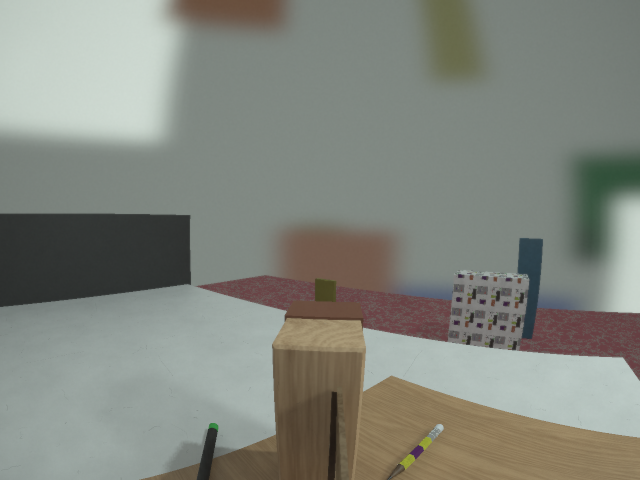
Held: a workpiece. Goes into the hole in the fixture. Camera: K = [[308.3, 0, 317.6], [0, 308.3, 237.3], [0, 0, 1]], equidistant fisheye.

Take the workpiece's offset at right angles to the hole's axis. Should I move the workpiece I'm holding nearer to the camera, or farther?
I should move it farther.
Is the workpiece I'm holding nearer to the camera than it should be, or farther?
It's nearer than it should be.
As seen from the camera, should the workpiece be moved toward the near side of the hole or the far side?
far
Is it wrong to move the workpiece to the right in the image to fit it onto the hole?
Yes
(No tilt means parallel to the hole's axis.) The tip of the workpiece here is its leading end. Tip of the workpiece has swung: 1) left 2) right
1
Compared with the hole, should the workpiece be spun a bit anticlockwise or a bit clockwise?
clockwise
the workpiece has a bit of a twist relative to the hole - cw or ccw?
ccw
